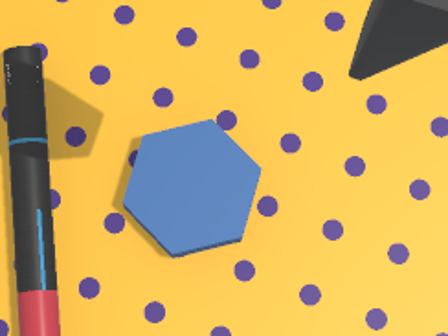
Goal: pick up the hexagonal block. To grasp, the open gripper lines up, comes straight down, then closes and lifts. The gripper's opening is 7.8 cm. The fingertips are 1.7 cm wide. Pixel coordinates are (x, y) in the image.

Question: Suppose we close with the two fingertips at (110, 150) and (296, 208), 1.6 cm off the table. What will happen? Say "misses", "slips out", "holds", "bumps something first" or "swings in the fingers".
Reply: misses
